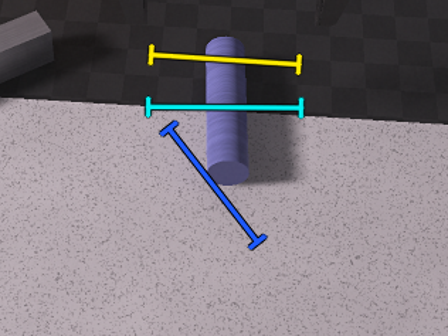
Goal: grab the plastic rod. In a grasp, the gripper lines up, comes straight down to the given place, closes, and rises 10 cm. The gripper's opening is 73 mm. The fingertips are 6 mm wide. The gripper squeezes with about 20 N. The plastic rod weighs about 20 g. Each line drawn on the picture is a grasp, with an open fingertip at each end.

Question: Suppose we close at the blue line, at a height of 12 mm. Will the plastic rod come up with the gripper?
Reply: No.
